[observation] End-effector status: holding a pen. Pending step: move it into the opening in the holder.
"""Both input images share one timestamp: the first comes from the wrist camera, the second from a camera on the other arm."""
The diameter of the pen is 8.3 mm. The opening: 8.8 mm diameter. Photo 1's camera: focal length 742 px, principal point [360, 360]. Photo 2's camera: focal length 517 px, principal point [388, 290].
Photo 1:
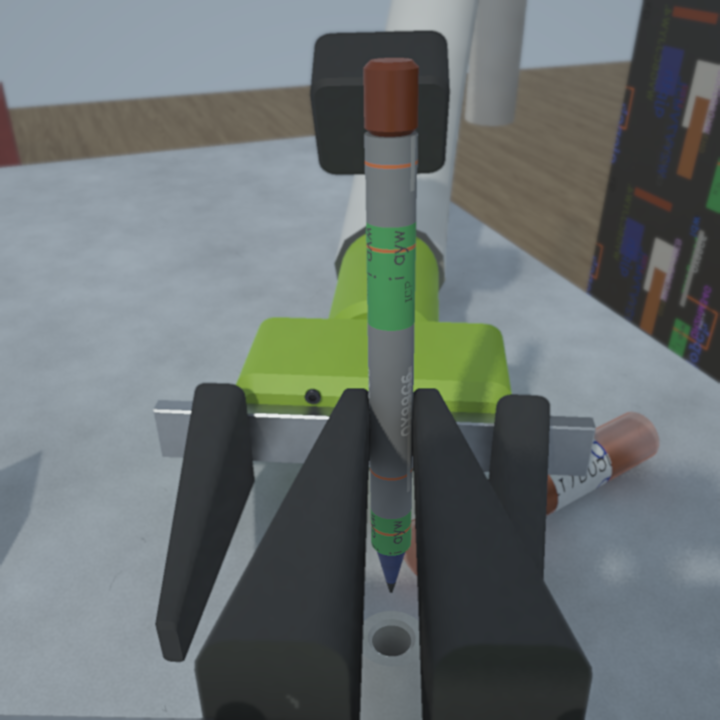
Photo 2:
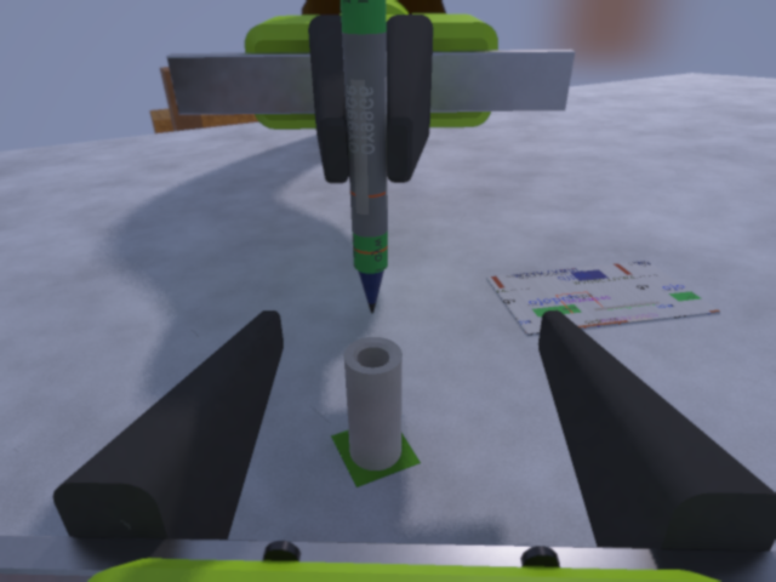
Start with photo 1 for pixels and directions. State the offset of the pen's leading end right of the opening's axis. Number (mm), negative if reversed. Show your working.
Leading end at [391, 591], opening at [391, 637]
Gap along the axis ≈ 13.6 mm
Pushed straight in, it lands at [391, 637]
Its miss has a component of 0.4 px left
Scale that way ≈ 4.5 px/mm
Offset = 0.4 / 4.5 = 0.1 mm
Answer: -0.1
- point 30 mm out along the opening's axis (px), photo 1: [391, 532]
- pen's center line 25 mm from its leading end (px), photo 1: [391, 497]
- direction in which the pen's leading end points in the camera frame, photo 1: [0.02, 0.89, 0.46]
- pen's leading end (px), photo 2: [372, 312]
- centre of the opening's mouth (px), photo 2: [373, 354]
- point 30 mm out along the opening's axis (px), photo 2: [370, 254]
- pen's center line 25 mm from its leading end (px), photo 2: [369, 221]
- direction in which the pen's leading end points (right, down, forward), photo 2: [0.01, 0.85, 0.53]
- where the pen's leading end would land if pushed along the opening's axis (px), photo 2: [373, 354]
